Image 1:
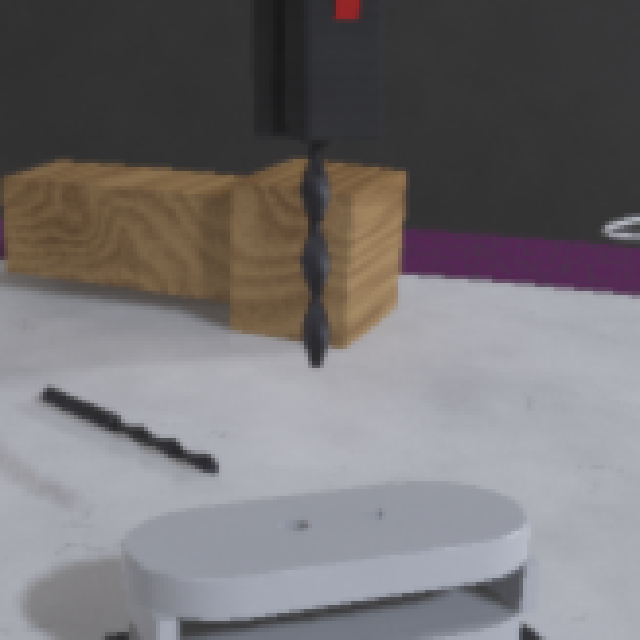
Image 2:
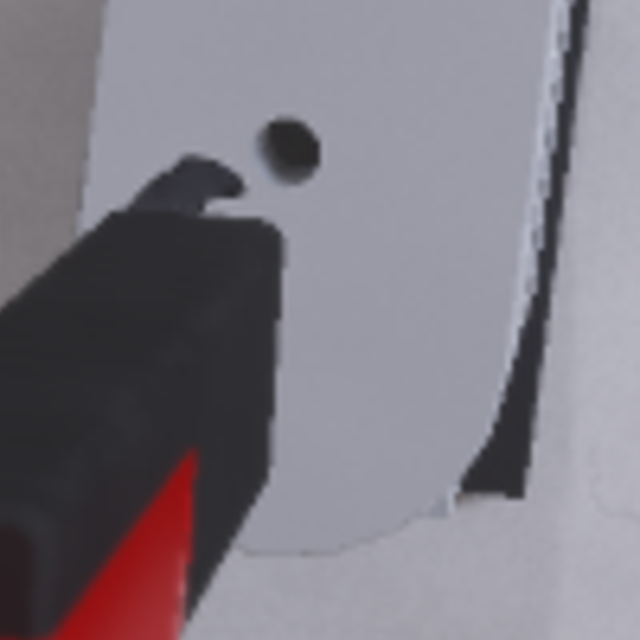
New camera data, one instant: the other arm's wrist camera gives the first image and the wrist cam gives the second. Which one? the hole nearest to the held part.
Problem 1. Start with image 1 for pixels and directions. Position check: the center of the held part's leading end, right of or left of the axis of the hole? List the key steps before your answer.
Leading end at (315, 365), hole at (294, 525)
Gap along the axis ≈ 26.8 mm
Pushed straight in, it lands at (315, 521)
Its miss has a component of 21.1 px right
Scale that way ≈ 6.04 px/mm
Offset = 21.1 / 6.04 = 3.5 mm
Final answer: right
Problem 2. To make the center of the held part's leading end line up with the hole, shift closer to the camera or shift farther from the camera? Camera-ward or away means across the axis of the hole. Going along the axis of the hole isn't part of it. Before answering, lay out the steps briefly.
Image 1: leading end at (315, 365), hole at (294, 525)
Image 2: leading end at (211, 177), hole at (286, 152)
Let g be the gap along the axis, d the offset away from image 1's camera, and s the offset to the right in image 1
s ≈ 3.5 mm
In image 1 it looks 25.5 mm out along the axis: 0.93 g + 0.36 d = 25.5
In image 2 it looks -2.4 mm across the axis (right is positive): -0.97 d - 0.25 s = -2.4
Solving: g = 26.8 mm, d = 1.6 mm
Final answer: closer
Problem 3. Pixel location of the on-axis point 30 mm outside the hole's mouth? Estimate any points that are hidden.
(293, 348)
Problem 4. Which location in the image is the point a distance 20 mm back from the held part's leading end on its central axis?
(315, 241)
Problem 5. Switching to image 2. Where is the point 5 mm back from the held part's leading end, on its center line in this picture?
(192, 194)
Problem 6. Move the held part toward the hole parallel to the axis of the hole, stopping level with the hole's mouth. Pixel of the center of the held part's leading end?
(289, 99)
